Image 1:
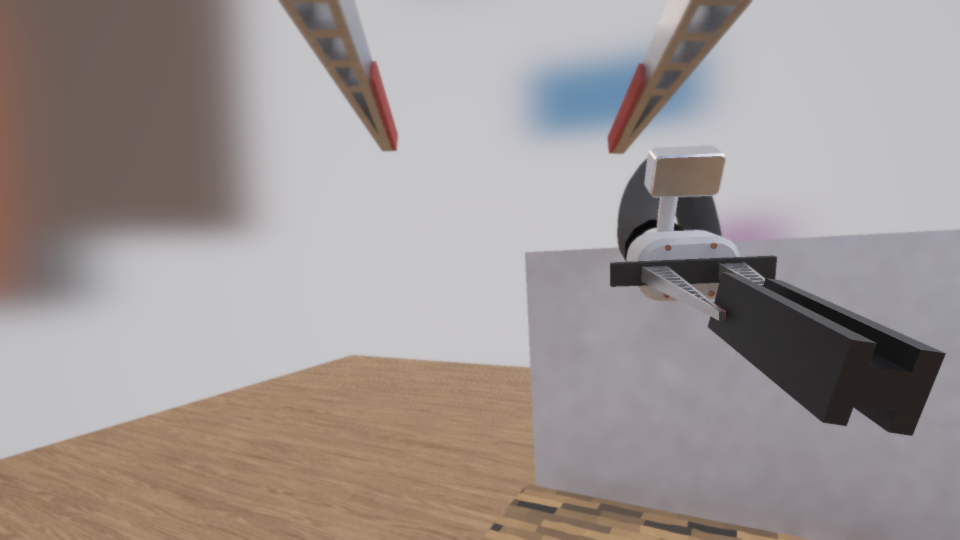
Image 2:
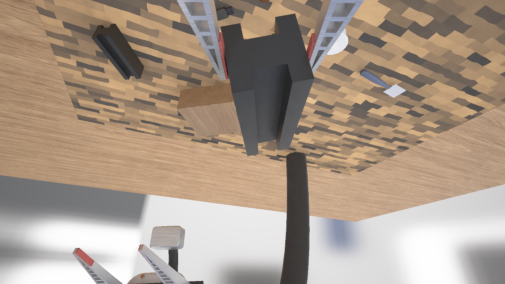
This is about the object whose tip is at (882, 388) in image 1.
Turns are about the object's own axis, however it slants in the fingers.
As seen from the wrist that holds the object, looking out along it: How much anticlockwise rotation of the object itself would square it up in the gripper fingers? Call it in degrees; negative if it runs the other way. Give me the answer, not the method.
-11
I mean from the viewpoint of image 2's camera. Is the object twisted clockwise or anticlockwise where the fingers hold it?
anticlockwise
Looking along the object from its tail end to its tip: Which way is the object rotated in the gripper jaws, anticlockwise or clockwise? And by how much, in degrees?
anticlockwise, 11°
